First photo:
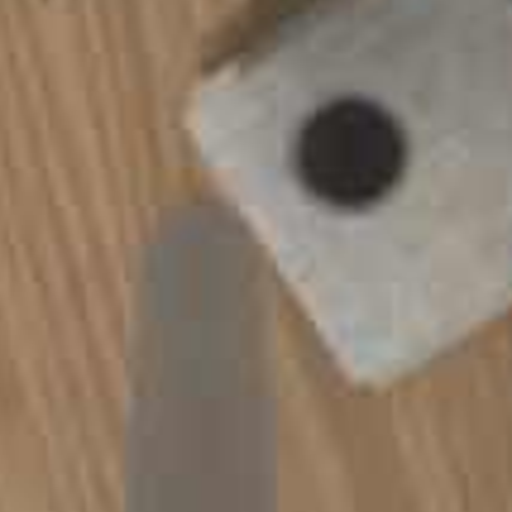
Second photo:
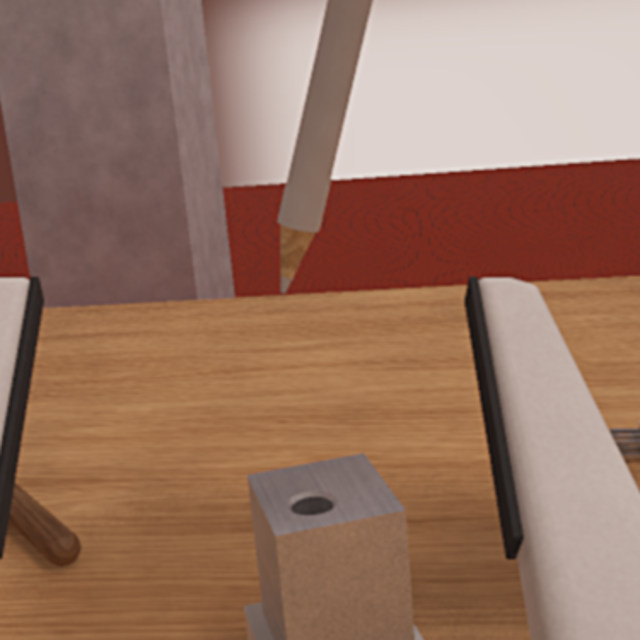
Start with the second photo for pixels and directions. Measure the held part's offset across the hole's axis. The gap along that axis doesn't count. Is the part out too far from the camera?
No

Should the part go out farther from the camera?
Yes

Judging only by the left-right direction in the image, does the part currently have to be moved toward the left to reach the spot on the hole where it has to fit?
No

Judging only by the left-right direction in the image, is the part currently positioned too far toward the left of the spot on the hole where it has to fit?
Yes

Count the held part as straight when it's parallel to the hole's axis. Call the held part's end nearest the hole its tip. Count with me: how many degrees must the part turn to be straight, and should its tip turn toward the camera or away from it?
2 degrees, away from the camera.

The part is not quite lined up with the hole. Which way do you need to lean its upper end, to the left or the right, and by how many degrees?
To the left, 18°

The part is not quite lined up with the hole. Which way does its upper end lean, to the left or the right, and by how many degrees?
To the right, 18°
